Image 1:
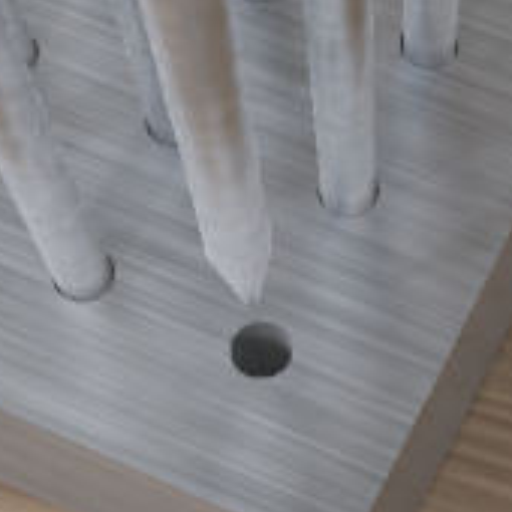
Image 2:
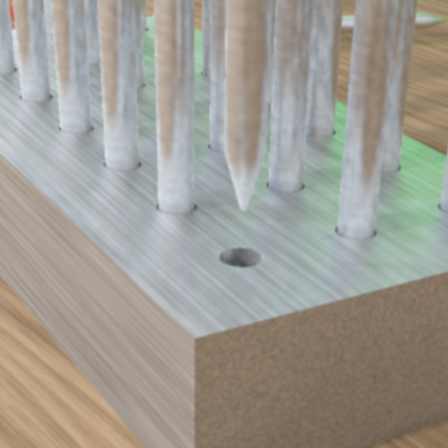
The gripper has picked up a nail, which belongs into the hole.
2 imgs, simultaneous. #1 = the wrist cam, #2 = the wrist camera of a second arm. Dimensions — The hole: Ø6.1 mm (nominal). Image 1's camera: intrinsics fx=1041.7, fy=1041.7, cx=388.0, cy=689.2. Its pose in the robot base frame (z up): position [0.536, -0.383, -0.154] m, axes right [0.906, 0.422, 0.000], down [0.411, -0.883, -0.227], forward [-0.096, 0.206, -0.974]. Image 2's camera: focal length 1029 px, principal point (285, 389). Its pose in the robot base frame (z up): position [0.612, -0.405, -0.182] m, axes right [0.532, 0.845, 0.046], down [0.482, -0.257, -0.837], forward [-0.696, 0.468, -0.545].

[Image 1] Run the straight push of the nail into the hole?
Yes. It's lined up and straight, so push it straight in.
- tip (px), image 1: (252, 304)
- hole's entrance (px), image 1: (261, 350)
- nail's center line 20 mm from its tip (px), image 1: (215, 138)
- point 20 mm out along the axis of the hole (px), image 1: (230, 208)
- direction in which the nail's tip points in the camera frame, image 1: [0.00, 0.23, 0.97]
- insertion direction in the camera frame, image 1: [0.00, 0.23, 0.97]
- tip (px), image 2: (243, 209)
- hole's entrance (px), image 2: (241, 257)
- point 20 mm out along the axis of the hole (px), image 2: (244, 114)
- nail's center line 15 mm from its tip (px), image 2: (246, 98)
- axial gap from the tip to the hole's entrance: 0.7 cm
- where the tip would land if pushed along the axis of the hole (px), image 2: (242, 256)
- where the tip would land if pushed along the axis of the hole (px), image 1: (261, 347)
